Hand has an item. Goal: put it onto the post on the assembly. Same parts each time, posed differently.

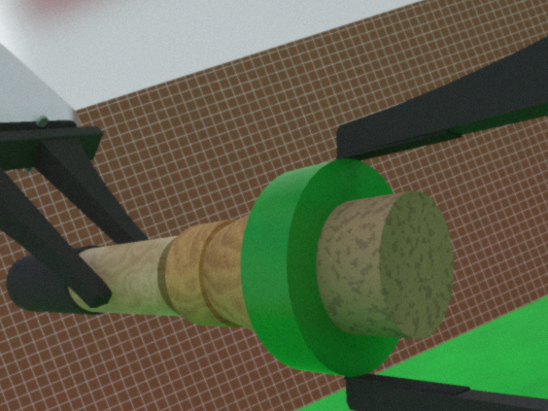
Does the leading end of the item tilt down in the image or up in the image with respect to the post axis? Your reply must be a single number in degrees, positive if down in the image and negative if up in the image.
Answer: 0.0
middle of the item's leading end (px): (204, 274)
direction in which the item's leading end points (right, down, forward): [-0.60, 0.01, 0.80]

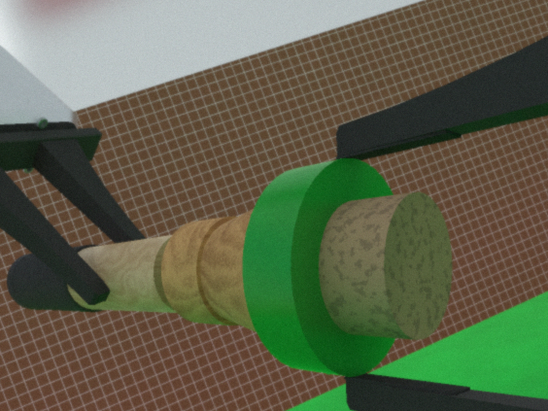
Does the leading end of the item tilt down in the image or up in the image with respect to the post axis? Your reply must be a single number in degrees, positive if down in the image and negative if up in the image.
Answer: -1.1
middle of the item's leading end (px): (199, 272)
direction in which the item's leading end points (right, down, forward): [-0.63, 0.00, 0.78]

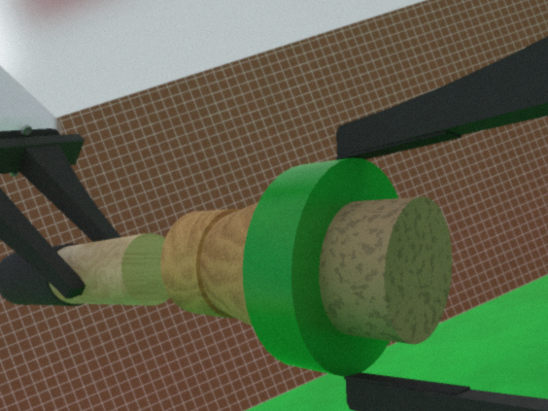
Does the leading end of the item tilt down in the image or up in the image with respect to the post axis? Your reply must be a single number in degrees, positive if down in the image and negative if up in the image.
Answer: -4.6
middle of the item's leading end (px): (199, 262)
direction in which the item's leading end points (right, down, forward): [-0.64, -0.06, 0.77]

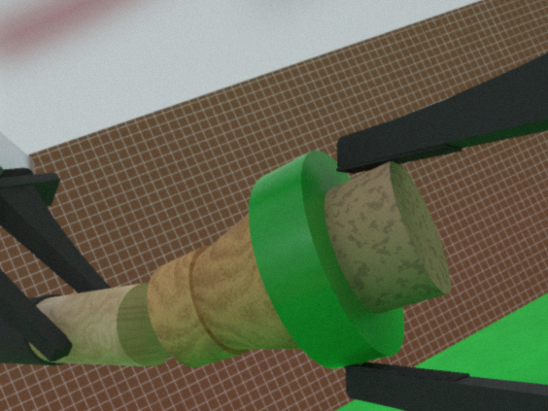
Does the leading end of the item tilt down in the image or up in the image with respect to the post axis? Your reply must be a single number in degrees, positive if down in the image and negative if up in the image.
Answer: +13.2
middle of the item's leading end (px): (183, 314)
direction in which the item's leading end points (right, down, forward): [-0.73, 0.32, 0.60]

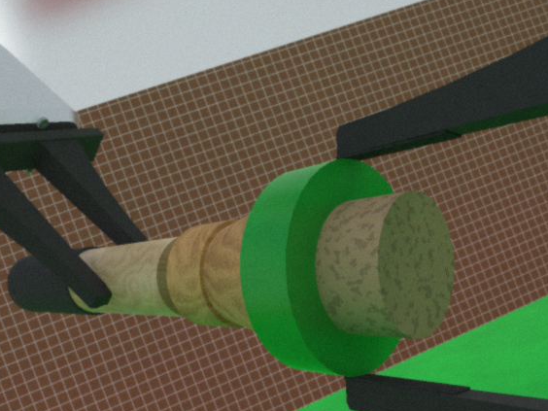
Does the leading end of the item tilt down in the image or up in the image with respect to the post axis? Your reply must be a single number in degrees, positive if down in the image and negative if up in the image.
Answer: +0.1
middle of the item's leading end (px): (205, 275)
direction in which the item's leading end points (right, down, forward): [-0.59, 0.01, 0.81]

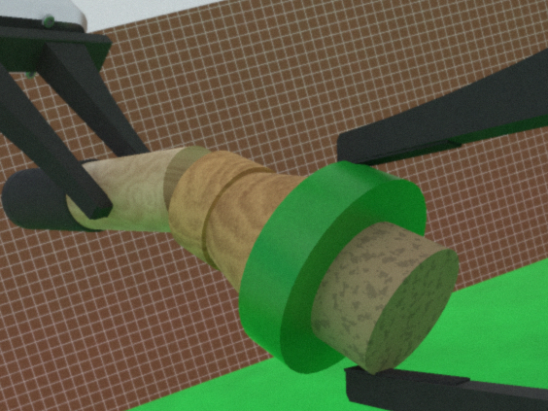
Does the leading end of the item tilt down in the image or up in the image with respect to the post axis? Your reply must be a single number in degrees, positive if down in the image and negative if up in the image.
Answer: -21.7
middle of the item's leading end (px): (210, 202)
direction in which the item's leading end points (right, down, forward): [-0.58, -0.47, 0.67]

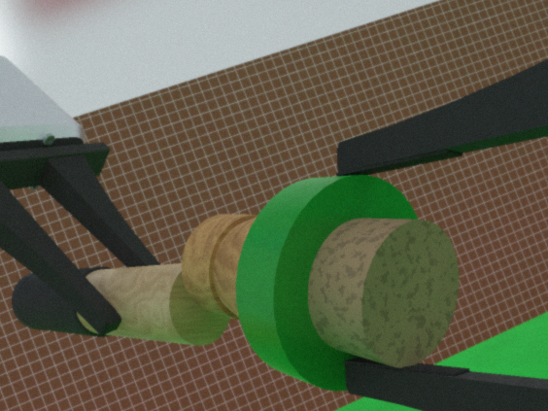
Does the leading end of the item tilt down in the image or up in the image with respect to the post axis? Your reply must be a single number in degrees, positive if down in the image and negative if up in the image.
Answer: -8.3
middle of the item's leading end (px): (223, 263)
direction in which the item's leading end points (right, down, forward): [-0.48, -0.13, 0.87]
